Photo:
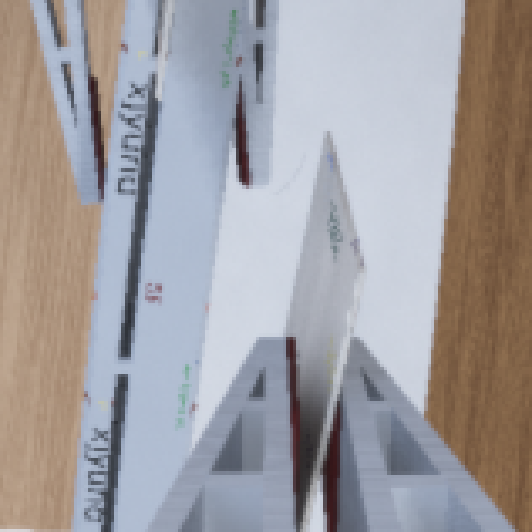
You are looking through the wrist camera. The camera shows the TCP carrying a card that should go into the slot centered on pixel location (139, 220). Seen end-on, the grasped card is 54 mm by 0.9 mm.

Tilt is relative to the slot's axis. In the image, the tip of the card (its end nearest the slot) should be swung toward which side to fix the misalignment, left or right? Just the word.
left
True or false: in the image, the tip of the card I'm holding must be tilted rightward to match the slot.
False
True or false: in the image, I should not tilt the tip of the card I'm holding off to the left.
False
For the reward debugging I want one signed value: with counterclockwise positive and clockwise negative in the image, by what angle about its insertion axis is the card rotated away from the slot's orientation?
-3°
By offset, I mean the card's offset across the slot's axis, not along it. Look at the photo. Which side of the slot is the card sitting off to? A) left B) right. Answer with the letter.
B
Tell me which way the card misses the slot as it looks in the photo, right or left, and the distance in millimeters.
Right, 27.4 millimeters
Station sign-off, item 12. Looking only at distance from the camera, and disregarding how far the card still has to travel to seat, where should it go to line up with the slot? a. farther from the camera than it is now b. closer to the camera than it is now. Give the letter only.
b
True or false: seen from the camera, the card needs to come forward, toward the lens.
True
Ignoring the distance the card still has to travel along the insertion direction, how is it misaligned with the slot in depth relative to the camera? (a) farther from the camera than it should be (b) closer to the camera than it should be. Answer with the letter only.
a
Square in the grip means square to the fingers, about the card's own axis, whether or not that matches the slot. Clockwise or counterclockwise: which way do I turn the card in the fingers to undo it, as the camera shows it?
counterclockwise
